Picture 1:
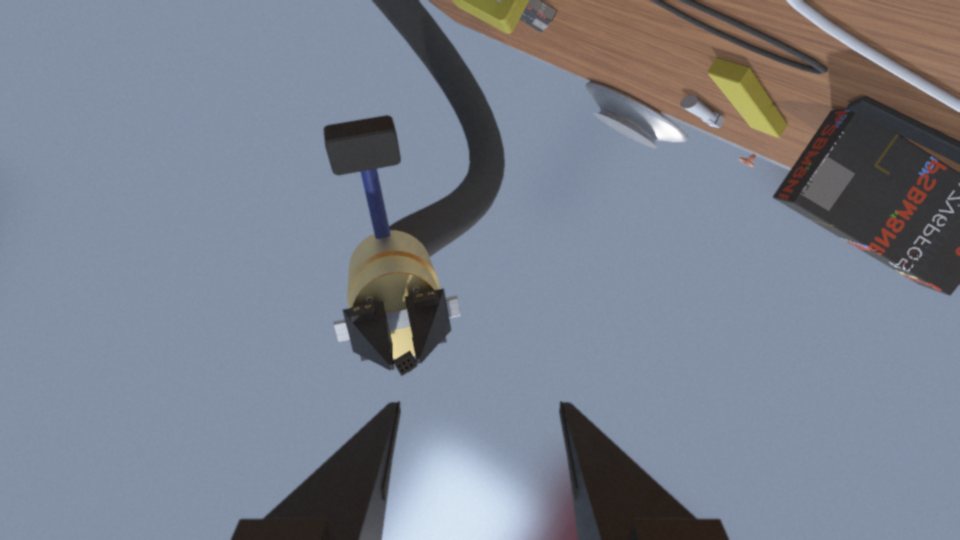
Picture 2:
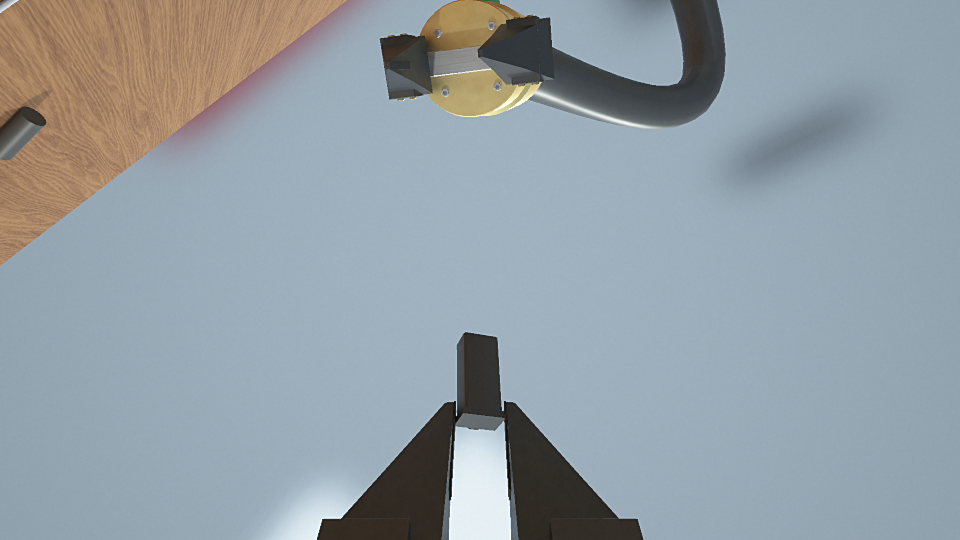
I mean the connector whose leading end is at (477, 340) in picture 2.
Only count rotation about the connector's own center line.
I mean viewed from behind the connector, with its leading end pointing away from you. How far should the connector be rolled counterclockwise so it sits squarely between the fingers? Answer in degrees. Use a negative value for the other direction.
19
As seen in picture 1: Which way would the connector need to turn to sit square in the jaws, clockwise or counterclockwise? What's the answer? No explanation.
clockwise
